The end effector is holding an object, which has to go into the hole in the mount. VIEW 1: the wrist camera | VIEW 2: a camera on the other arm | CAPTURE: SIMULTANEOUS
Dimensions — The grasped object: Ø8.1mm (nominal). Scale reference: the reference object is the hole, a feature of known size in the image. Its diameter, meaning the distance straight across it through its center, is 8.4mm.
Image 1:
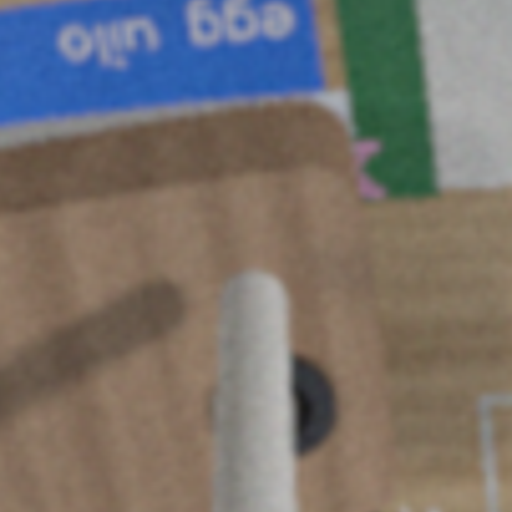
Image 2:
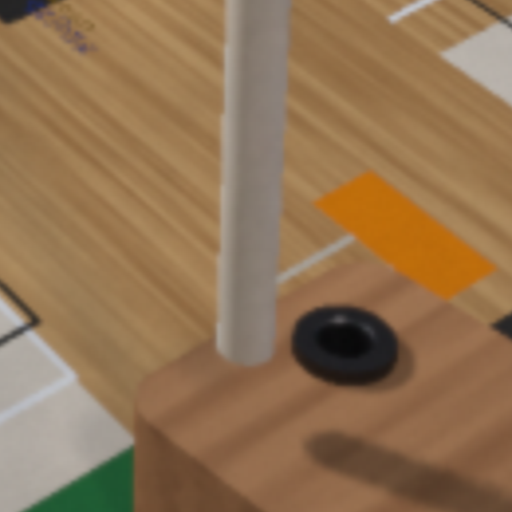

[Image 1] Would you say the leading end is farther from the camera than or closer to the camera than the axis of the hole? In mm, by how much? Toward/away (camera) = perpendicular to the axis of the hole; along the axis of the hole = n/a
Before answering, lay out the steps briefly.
Image 1: leading end at (252, 300), hole at (279, 412)
Image 2: leading end at (245, 346), hole at (344, 337)
Let g be the gap along the axis, d the offset away from image 1's camera, and s the offset to the right in image 1
s ≈ -3.2 mm
In image 1 it looks -14.1 mm out along the axis: 0.47 g + 0.88 d + 0.01 s = -14.1
In image 2 it looks -3.1 mm out along the axis: 0.76 g + 0.45 d + 0.47 s = -3.1
Solving: g = 10.8 mm, d = -21.7 mm
So: Closer, 21.7 mm
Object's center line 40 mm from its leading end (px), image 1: (253, 459)
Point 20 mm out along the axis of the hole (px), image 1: (282, 486)
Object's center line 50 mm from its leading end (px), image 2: (256, 63)
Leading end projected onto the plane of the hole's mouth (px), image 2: (243, 401)
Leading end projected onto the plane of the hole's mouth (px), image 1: (252, 266)
